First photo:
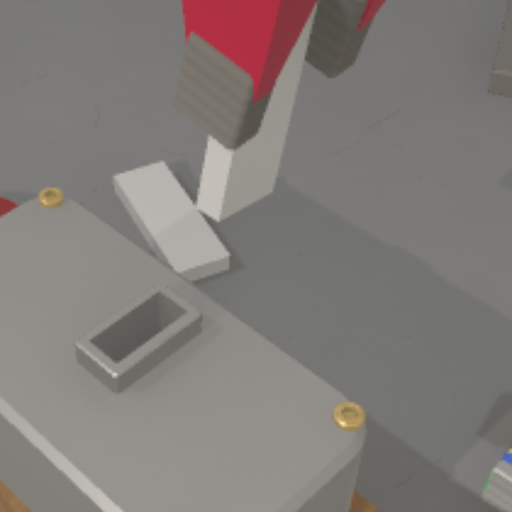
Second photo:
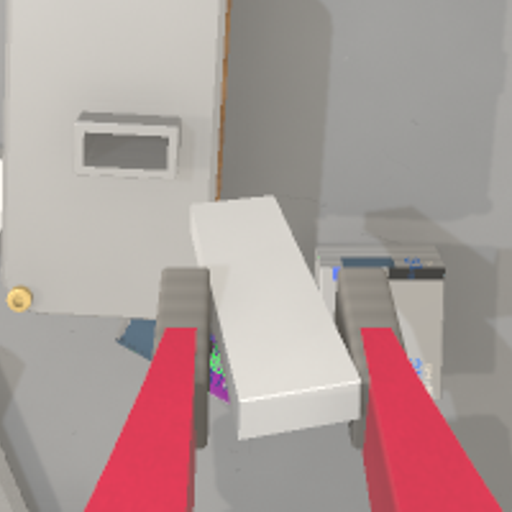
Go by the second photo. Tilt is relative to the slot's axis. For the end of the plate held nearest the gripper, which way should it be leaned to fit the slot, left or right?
left

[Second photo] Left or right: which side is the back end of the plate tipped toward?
Right

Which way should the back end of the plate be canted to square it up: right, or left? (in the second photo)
It should be canted left.

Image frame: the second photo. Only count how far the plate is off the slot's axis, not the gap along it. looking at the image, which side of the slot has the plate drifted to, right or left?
right

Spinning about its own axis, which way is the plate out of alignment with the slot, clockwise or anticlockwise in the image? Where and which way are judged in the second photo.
It's out anticlockwise.

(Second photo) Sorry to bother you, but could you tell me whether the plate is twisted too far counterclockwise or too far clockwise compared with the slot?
Counterclockwise

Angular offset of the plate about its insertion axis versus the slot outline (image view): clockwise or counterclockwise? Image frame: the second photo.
counterclockwise
